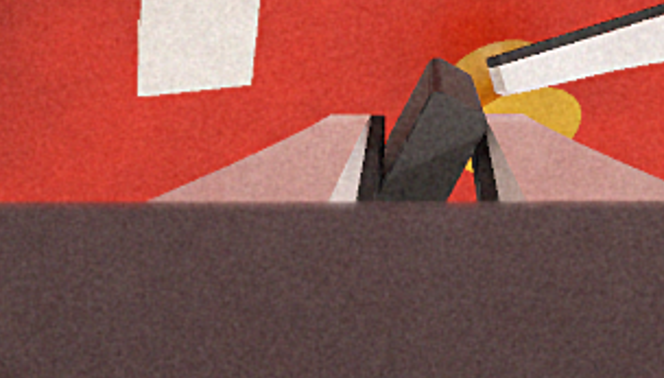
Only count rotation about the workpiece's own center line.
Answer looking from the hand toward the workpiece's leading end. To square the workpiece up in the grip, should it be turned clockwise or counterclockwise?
counterclockwise
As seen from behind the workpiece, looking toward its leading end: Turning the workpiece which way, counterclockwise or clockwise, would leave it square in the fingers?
counterclockwise
